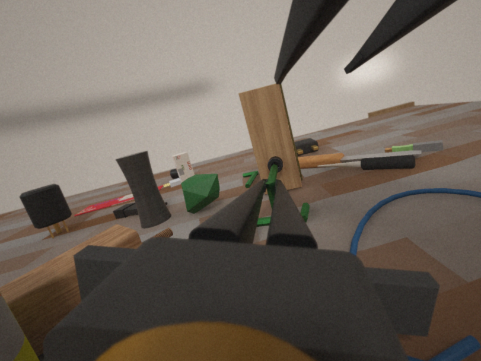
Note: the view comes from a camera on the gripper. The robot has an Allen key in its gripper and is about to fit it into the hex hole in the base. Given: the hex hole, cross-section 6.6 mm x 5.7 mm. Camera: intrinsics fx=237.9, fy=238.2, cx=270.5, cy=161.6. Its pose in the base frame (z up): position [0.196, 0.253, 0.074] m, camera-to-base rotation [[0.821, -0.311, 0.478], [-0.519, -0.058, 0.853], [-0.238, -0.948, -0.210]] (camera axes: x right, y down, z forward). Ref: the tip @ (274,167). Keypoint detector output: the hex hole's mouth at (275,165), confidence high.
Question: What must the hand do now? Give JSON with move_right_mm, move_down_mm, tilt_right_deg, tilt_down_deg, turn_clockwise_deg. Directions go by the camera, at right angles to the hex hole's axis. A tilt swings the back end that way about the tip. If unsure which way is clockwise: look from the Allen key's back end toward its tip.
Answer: {"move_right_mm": 0.1, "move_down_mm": 0.2, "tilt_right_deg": 0, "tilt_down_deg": 0, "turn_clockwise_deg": 0}
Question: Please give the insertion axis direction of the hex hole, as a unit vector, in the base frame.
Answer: [0.59, 0.81, 0.00]
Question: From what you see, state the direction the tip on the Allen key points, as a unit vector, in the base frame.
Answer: [0.59, 0.81, 0.00]
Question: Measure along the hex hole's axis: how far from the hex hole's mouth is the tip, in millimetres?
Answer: Hard to tell when looking along the axis: about 0 to 20 mm. A look from the side would help.
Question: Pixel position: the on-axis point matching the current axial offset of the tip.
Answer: (274,167)
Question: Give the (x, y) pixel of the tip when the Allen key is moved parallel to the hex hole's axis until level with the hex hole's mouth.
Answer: (275,165)
